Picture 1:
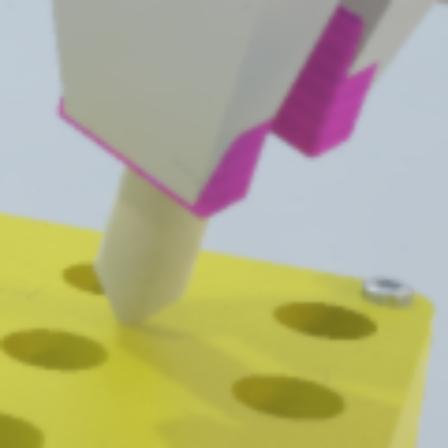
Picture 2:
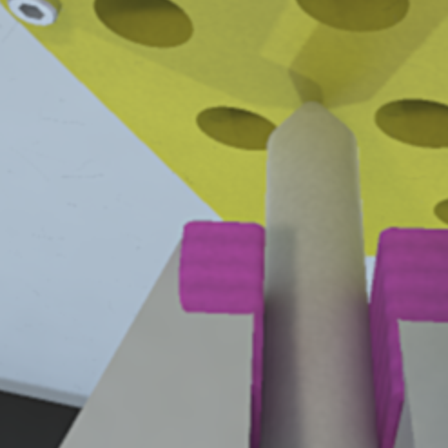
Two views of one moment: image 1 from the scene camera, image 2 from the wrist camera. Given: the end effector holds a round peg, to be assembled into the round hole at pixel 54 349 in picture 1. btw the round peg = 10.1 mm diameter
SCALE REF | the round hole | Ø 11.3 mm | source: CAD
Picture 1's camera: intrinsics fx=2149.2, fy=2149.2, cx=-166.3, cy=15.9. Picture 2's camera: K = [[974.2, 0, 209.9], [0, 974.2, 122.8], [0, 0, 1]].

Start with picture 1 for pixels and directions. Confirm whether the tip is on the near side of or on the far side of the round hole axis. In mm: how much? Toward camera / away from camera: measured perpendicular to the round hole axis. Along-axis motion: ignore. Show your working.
Picture 1: tip at (128, 315), round hole at (54, 349)
Picture 2: tip at (311, 111), round hole at (423, 124)
Let g be the gap along the axis, d the offset away from picture 1's camera, and s the offset to the right in picture 1
s ≈ 7.3 mm
In picture 1 it looks 4.4 mm out along the axis: 0.93 g + 0.36 d - 0.01 s = 4.4
In picture 2 it looks -12.8 mm across the axis (right is positive): -0.83 d - 0.55 s = -12.8
Solving: g = 0.7 mm, d = 10.6 mm
So: 10.6 mm to the far side
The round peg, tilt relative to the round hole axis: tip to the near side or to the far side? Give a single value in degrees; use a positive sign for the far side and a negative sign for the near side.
20
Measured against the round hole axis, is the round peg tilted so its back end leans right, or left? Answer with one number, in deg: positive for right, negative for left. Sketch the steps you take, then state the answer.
Tip at (128, 315)
10 mm back along its center line: (150, 245)
If it were straight, that would be at (137, 227)
The difference has a component of 14.1 px right
At about 9.58 px/mm, that's 14.1 / 9.58 = 1.5 mm
Its back end leans asin(1.5 / 10) = 9° that way, so its tip points left
So: 9
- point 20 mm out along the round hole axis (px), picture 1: (72, 164)
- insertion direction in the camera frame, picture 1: [-0.07, 0.97, 0.23]
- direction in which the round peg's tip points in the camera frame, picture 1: [-0.16, 0.82, 0.56]
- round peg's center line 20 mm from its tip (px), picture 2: (314, 244)
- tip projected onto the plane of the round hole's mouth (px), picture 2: (312, 106)
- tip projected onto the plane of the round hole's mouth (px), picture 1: (127, 322)
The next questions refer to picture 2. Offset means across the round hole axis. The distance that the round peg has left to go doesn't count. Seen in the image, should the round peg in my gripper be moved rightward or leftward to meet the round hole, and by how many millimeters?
Rightward, 12.8 mm
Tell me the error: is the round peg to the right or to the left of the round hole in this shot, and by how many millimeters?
To the left, 12.8 millimeters
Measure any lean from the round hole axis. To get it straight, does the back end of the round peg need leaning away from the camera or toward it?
Away from the camera
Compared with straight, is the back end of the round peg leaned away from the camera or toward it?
Toward the camera
